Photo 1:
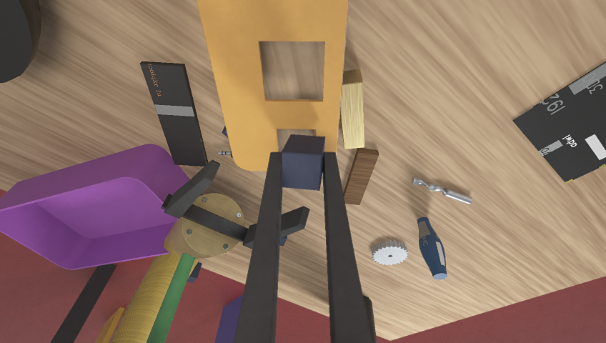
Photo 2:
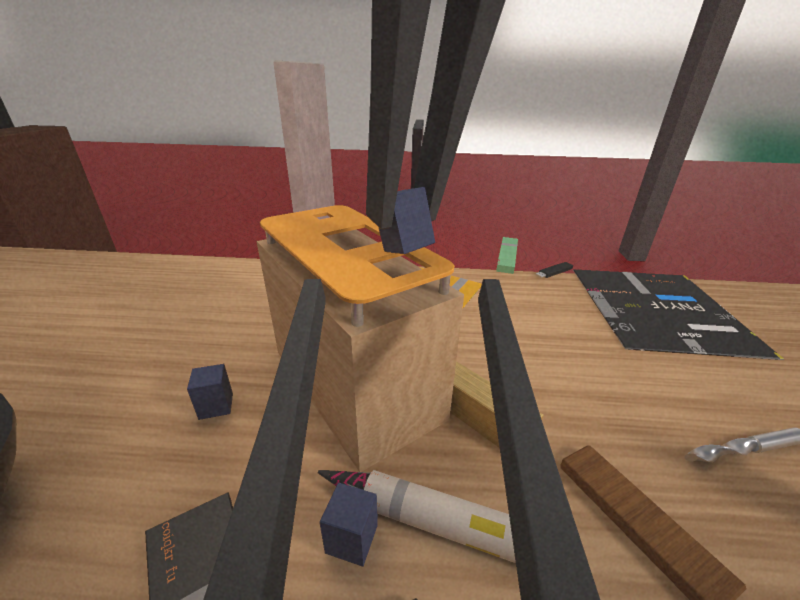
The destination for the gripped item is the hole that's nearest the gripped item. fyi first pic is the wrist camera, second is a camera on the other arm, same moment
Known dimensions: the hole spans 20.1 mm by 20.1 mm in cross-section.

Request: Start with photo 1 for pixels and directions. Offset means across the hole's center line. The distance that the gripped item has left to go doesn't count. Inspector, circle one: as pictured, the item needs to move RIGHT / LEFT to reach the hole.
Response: Left

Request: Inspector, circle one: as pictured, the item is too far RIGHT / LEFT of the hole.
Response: Right

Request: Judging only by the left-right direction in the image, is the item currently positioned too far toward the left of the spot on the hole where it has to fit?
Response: No

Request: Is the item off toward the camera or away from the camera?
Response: toward the camera

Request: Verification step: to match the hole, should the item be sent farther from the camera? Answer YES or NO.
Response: YES

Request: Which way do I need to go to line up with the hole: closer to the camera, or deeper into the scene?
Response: Deeper into the scene.

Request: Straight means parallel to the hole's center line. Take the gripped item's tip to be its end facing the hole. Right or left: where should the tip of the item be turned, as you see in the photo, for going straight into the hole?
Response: left

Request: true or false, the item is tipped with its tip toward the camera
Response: false

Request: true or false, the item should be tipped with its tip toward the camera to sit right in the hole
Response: true

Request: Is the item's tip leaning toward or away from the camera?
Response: It's leaning away from the camera.
